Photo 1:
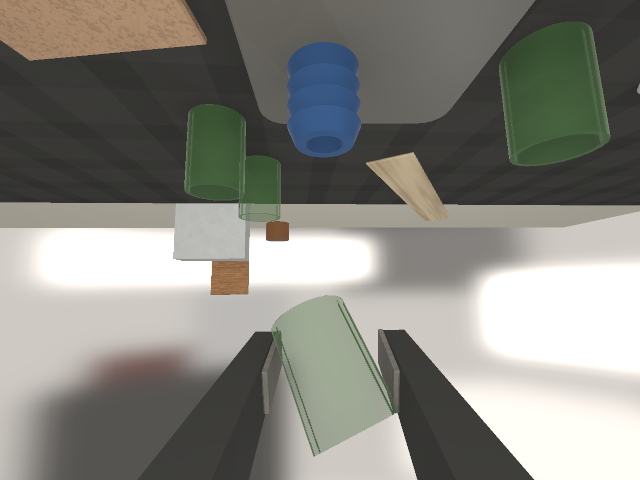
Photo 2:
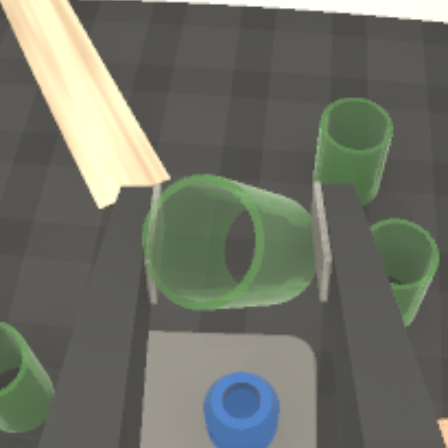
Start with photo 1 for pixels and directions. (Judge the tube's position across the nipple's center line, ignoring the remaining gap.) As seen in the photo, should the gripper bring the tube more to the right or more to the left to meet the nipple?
It should bring it more to the right.
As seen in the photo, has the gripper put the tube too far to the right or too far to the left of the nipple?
It has put it too far to the left.
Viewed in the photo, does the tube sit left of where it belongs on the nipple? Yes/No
Yes
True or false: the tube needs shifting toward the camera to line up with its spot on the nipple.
True
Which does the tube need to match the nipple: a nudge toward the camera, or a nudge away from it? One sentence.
It needs a nudge toward the camera.
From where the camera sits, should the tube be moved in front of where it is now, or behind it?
in front
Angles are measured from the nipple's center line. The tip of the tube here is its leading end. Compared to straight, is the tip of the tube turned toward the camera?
No
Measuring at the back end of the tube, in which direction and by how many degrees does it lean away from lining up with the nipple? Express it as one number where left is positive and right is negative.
-22°
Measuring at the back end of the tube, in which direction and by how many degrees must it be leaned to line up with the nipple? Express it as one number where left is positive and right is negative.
+22°
